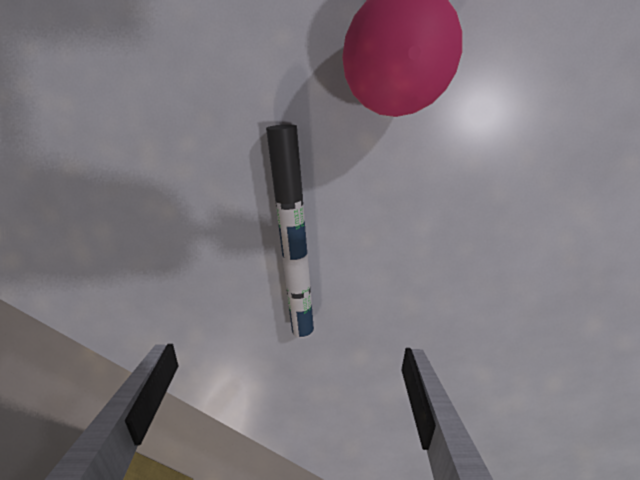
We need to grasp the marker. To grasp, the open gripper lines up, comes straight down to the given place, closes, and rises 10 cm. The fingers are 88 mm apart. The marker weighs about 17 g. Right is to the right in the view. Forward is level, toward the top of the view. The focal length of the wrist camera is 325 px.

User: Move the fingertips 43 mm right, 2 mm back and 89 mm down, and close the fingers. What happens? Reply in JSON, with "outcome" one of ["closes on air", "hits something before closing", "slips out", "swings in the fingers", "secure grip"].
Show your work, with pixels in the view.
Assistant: Open fingertips: [300, 247] and [439, 250]
Their height above the table: 6 mm
Way in: a finger hits the marker at [294, 262].
Answer: {"outcome": "hits something before closing"}
